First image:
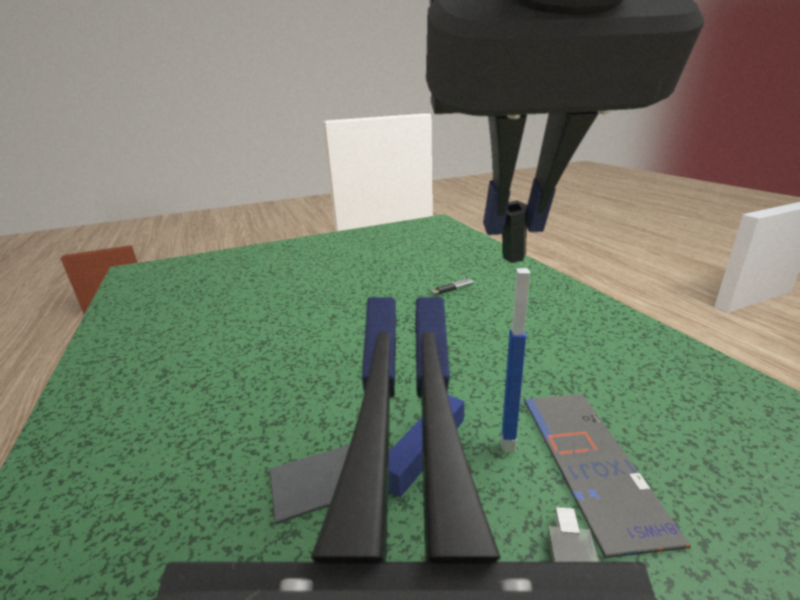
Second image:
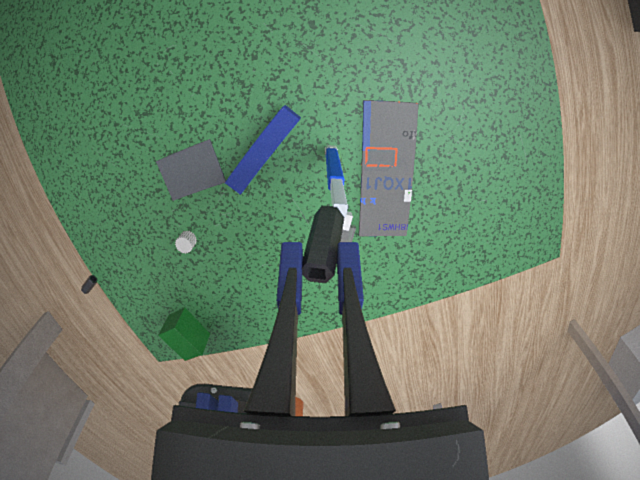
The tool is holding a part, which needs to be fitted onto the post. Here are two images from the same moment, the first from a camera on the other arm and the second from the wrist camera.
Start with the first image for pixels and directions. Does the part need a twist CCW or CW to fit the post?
It needs a 5° twist CW.
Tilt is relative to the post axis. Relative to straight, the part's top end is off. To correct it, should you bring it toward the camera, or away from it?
away
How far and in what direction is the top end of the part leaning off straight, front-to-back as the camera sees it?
21° toward the camera
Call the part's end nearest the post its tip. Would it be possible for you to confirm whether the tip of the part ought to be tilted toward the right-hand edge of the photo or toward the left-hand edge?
It ought to be tilted toward the left-hand edge.
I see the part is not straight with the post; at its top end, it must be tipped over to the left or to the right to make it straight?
It must be tipped to the right.
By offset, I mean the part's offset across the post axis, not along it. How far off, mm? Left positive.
5.3 mm
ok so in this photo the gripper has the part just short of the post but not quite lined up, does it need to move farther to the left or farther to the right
farther to the right
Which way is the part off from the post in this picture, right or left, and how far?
Left, 5.3 mm
